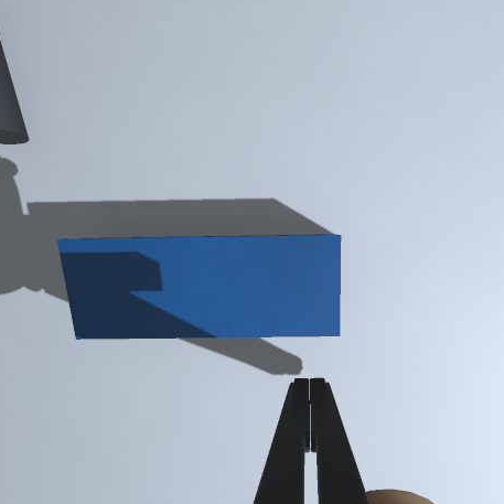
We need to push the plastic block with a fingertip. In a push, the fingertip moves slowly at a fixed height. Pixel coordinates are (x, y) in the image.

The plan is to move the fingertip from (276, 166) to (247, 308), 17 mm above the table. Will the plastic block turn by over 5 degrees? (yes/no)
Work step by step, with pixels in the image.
In the image, it goes mostly down.
The center of mass is at (212, 283). Projected to the push's height, it's at (207, 286).
The push's line passes right of the center of mass.
Pushing down, right of the center of mass, turns it clockwise.
Answer: yes
